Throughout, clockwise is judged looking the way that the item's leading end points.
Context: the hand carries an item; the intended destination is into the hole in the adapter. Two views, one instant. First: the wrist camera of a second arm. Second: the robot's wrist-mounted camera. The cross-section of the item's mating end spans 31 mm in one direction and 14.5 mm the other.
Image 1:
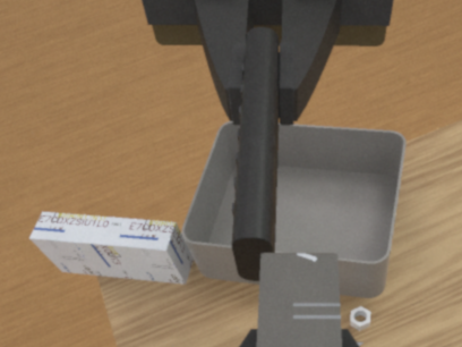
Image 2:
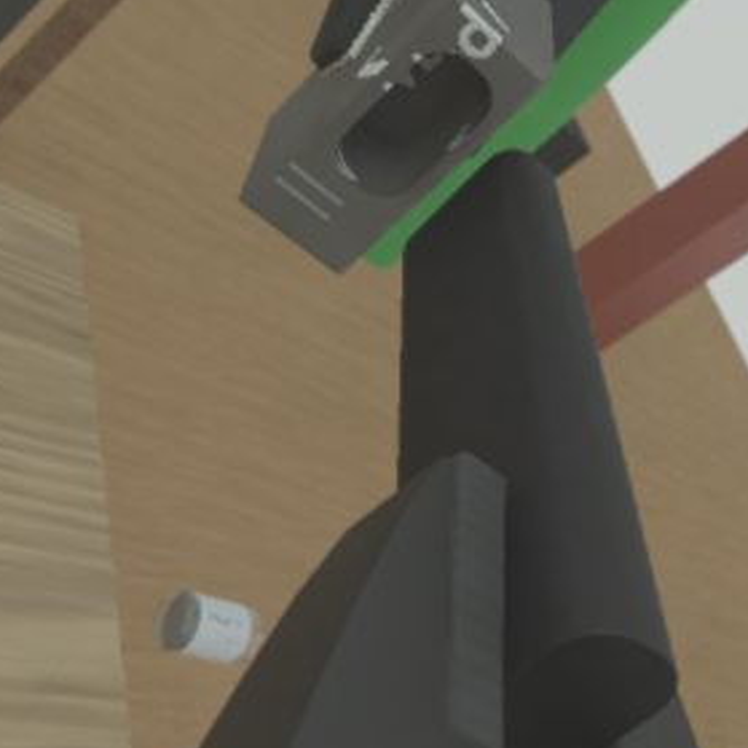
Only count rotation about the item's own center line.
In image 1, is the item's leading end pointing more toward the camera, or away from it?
Toward
